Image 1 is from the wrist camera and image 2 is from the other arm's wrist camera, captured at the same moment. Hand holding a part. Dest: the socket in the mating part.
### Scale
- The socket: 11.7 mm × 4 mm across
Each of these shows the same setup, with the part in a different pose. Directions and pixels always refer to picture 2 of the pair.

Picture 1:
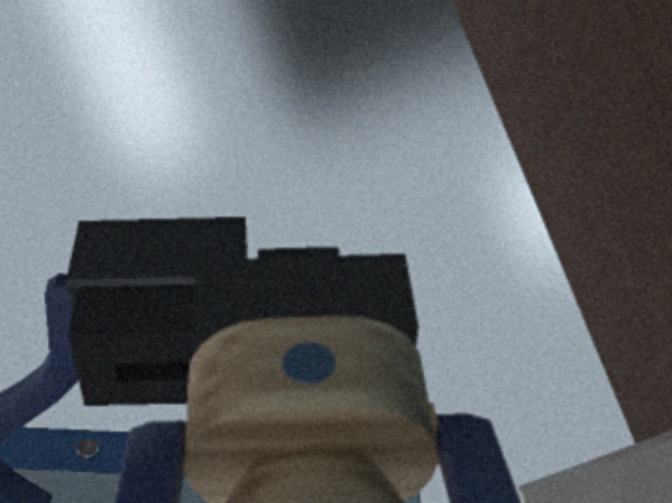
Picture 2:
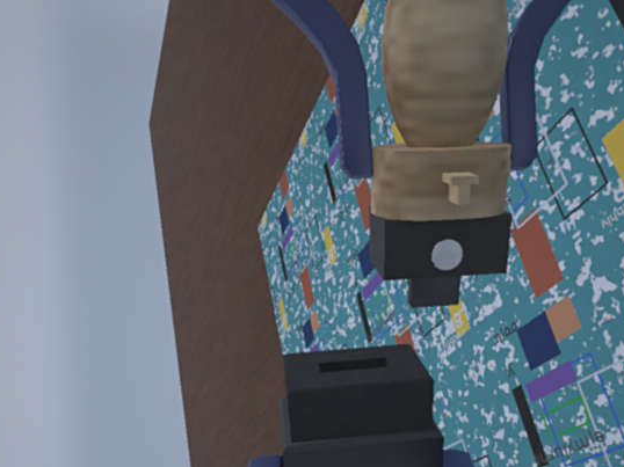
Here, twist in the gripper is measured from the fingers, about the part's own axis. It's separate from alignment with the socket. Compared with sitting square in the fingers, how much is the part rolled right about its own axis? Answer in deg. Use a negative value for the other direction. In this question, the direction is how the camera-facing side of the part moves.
0
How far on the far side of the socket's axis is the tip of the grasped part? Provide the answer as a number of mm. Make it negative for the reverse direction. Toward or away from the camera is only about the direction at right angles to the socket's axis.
27.6
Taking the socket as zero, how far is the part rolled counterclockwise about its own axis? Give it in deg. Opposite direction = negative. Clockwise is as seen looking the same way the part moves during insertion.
0
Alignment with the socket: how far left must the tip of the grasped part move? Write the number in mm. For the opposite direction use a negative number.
14.6
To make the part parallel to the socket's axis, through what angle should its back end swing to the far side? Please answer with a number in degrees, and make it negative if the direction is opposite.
1
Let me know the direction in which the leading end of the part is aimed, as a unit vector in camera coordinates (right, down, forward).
[0.02, 0.92, 0.40]

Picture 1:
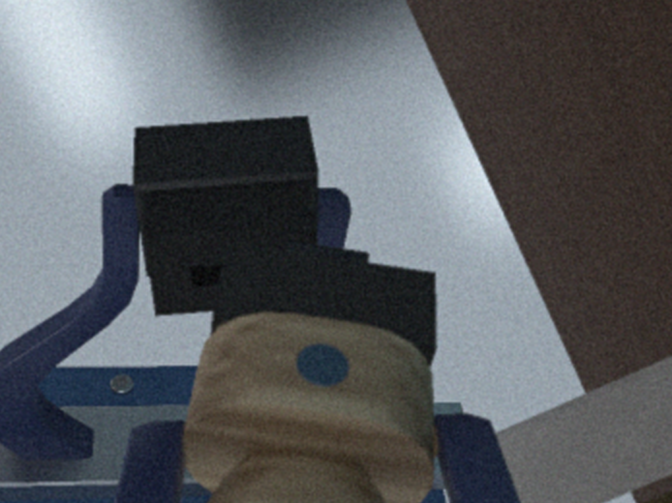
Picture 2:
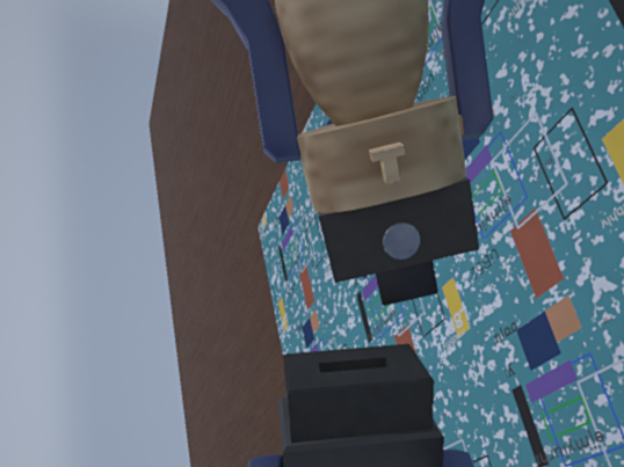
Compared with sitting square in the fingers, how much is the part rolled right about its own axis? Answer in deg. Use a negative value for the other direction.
-7
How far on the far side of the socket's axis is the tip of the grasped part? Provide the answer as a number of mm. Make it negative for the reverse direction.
12.4
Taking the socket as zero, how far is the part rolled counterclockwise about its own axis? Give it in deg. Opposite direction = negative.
-7
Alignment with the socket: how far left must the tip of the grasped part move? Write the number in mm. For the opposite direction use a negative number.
9.7
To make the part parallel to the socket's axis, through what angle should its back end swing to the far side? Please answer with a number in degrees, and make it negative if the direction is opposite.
3
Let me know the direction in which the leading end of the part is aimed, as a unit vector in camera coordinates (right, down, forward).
[0.23, 0.89, 0.40]

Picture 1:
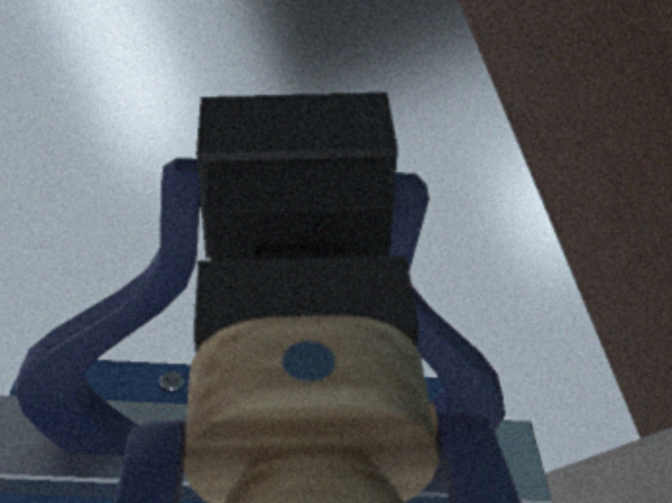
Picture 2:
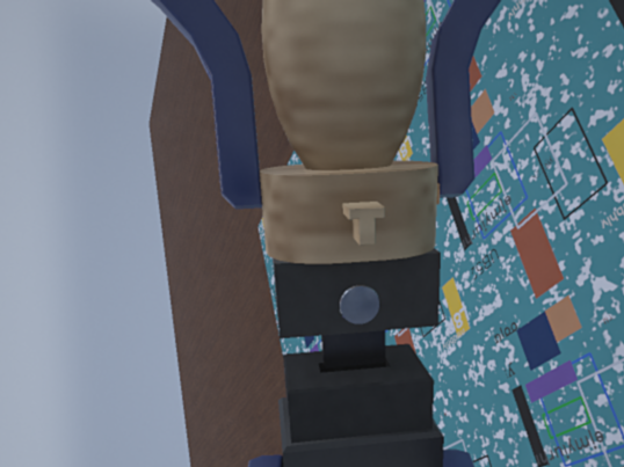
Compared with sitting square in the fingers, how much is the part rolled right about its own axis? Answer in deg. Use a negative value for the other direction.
0
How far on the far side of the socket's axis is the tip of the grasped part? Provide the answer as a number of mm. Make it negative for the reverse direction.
0.0
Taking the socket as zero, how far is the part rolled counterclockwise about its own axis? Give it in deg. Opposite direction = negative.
0
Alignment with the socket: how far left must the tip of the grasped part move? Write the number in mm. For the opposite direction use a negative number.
0.0
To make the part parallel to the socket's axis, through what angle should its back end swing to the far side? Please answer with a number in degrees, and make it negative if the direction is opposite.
0
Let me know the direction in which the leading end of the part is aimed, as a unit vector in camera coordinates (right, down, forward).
[0.03, 0.92, 0.38]
